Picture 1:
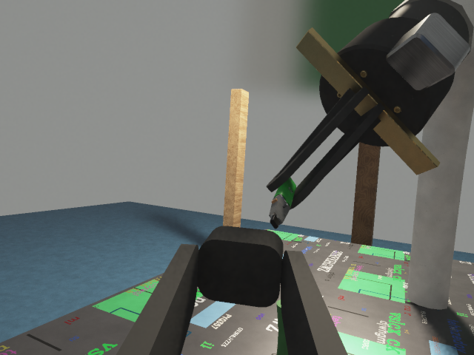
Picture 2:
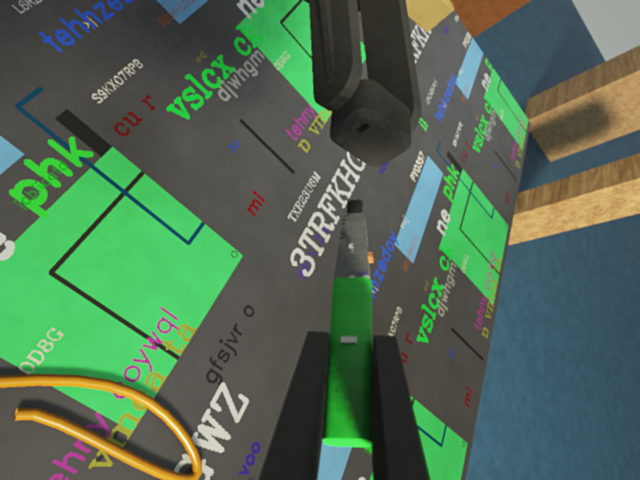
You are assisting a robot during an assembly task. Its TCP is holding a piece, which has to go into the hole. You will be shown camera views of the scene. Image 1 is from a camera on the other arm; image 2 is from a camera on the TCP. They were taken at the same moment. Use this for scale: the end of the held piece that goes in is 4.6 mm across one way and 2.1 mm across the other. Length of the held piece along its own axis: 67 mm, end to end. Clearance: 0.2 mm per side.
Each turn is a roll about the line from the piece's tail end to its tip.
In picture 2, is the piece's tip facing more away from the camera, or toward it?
away

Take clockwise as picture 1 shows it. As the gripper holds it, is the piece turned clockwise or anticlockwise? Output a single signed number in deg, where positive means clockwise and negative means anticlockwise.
9
